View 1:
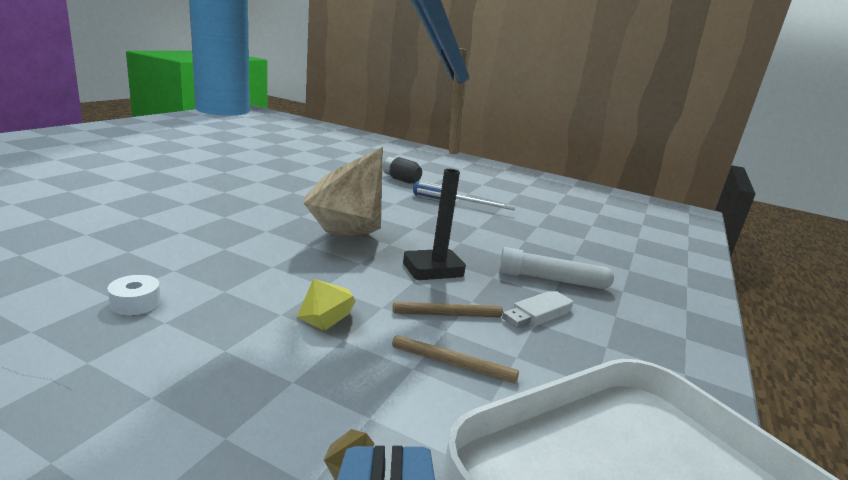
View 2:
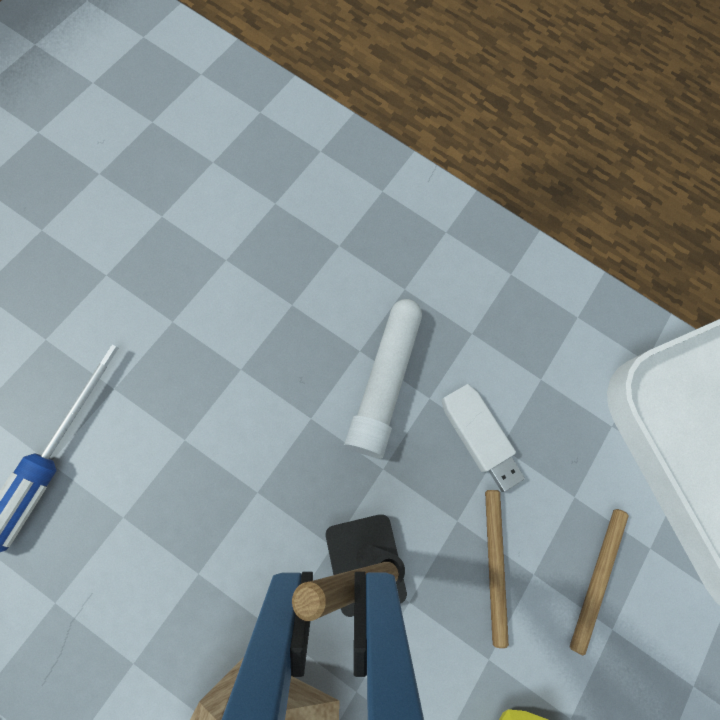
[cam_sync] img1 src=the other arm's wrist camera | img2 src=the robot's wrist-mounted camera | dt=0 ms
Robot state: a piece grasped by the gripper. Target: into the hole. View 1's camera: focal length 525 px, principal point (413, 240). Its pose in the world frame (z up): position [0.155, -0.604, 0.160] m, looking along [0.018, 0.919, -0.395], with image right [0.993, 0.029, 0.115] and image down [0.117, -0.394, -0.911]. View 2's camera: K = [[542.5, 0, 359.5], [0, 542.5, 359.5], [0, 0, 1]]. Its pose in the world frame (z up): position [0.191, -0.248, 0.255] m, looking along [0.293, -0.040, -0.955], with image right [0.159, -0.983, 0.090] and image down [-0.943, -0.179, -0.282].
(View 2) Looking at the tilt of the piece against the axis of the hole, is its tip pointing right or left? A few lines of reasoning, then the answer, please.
Tip at (387, 573)
50 mm back along its center line: (333, 592)
If it were straight, that would be at (420, 596)
The difference has a component of 85.1 px left
At about 4.66 px/mm, that's 85.1 / 4.66 = 18.3 mm
Its rear end leans asin(18.3 / 50) = 21° that way, so its tip points right
Answer: Right

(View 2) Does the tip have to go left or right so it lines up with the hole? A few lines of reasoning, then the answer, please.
Tip at (387, 573), hole at (389, 570)
Gap along the axis ≈ 10.8 mm
Pushed straight in, it lands at (383, 570)
Its miss has a component of 6.0 px left
Scale that way ≈ 3.11 px/mm
Offset = 6.0 / 3.11 = 1.9 mm
Answer: Right

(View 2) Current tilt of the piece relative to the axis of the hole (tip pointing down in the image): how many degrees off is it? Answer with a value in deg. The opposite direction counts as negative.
1
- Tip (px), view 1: (453, 153)
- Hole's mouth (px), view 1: (452, 170)
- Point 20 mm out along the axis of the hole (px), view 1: (456, 140)
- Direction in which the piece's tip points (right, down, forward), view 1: [-0.07, 1.00, 0.04]
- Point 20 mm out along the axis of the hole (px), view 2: (399, 576)
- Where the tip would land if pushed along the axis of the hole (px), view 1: (451, 170)

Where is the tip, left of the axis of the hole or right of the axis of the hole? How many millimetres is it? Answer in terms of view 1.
Left, 0.5 mm

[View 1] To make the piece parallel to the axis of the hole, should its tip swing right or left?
Left

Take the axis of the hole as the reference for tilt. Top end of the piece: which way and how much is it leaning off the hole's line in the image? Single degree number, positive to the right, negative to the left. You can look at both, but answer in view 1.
-4°
